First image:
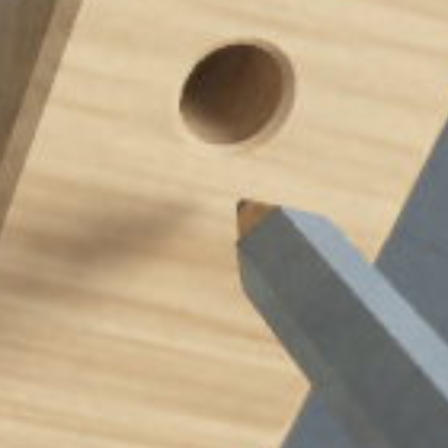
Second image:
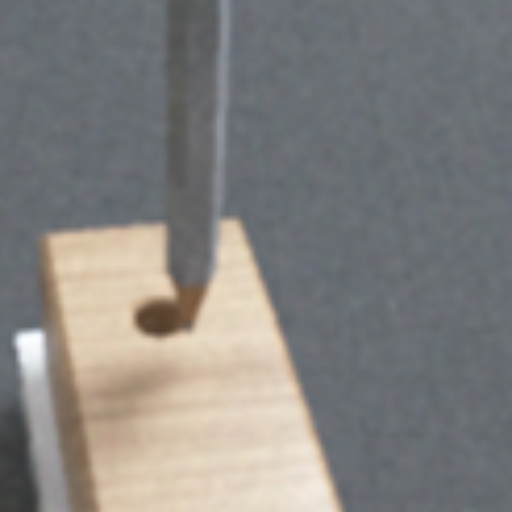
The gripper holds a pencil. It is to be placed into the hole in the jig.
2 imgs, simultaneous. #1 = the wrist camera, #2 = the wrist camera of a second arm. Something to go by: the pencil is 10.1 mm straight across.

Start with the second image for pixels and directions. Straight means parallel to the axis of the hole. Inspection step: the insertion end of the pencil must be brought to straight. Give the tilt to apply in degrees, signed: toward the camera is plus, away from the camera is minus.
-5°
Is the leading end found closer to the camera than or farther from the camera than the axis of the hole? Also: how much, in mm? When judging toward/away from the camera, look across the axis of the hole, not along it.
Closer, 7.7 mm
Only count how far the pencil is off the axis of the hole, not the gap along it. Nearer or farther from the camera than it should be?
nearer
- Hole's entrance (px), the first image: (233, 99)
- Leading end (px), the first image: (242, 203)
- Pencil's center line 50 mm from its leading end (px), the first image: (411, 408)
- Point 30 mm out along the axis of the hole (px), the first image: (318, 222)
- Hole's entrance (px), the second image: (159, 316)
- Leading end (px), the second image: (189, 333)
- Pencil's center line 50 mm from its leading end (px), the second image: (196, 101)
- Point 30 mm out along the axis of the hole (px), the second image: (167, 196)
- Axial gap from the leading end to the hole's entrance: 3.6 mm
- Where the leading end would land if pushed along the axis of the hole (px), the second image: (187, 346)
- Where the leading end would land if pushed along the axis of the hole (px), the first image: (233, 189)
